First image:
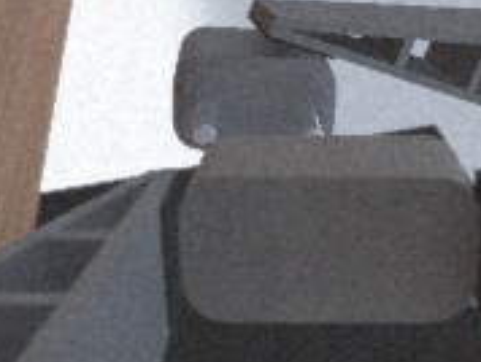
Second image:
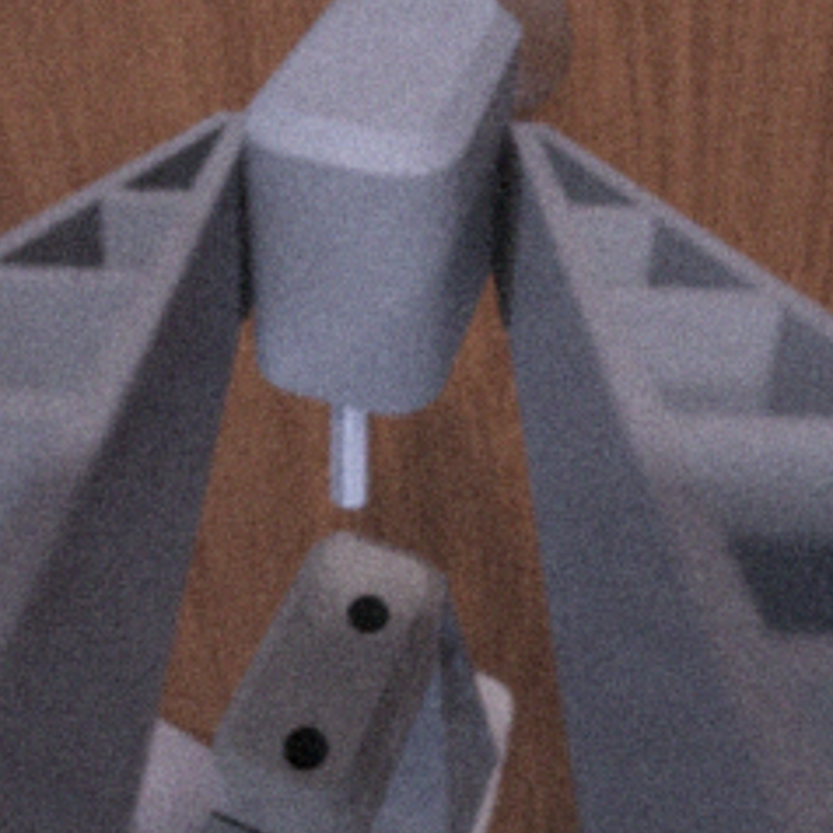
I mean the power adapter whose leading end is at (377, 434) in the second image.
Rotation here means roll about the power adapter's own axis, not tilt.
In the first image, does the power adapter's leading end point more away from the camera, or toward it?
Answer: Toward
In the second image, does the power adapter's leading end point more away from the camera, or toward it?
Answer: Away
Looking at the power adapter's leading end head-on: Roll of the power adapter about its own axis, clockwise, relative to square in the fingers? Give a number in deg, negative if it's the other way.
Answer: -17.4
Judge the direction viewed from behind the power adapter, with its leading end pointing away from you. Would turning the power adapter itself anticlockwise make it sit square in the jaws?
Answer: Yes
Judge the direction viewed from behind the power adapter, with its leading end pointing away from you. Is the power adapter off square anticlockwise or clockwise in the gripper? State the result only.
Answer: Clockwise
